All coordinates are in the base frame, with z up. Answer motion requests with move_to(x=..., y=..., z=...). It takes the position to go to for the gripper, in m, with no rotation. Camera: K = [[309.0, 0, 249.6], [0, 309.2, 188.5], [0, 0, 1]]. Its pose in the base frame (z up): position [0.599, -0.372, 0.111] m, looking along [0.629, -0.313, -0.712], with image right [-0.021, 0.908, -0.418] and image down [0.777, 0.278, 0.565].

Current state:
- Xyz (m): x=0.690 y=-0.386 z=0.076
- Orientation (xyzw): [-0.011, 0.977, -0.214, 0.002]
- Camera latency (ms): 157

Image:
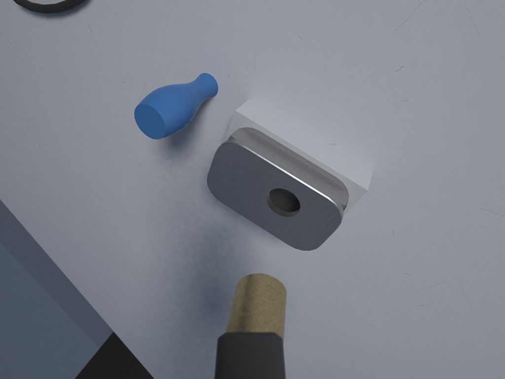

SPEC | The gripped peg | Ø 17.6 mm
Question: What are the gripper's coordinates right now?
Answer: x=0.690 y=-0.386 z=0.076
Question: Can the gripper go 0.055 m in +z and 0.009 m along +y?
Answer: move_to(x=0.690, y=-0.377, z=0.131)
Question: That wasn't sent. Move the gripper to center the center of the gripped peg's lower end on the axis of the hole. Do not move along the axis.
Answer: move_to(x=0.700, y=-0.398, z=0.076)
